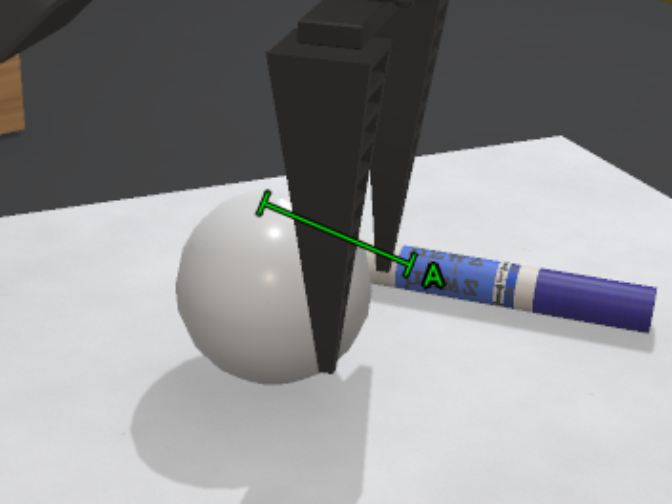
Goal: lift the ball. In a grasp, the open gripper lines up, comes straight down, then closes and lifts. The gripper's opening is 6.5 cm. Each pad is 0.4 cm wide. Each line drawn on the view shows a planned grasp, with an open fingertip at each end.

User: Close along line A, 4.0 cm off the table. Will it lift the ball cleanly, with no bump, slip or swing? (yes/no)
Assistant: no
